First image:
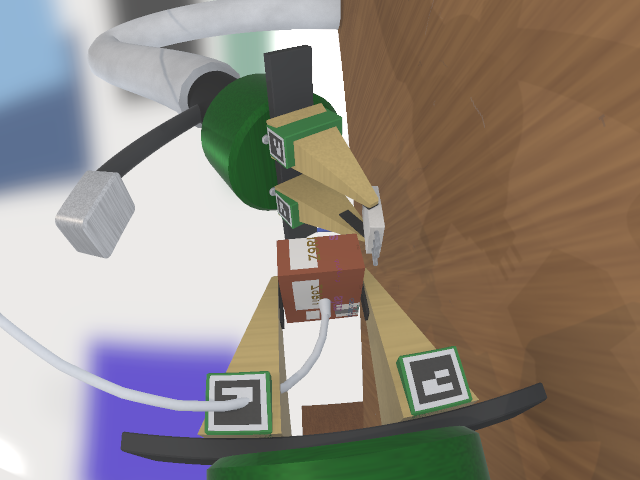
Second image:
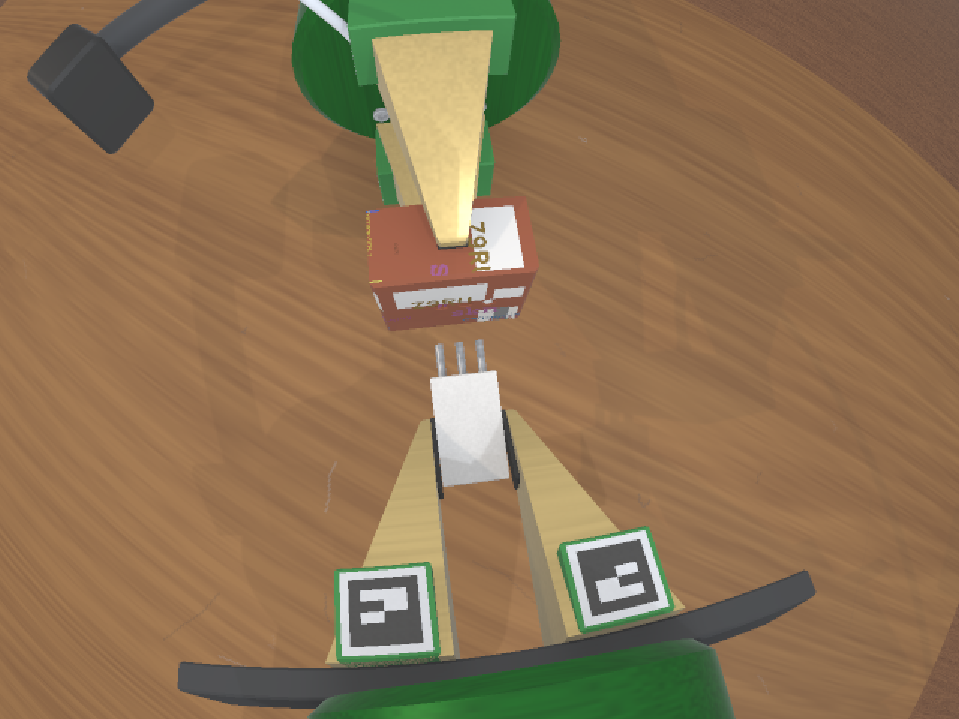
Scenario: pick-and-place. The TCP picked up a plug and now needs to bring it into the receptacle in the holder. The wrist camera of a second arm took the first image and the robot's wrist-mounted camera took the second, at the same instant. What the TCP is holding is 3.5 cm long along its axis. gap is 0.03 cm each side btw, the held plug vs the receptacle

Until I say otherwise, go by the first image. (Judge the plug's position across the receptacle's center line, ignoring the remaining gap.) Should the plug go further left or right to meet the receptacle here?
left

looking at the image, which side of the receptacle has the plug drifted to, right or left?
right

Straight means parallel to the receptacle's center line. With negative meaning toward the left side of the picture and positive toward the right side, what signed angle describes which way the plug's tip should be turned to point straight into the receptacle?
+7.2°

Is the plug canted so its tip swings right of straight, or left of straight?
Left

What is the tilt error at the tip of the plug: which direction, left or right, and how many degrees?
Left, 7.2°
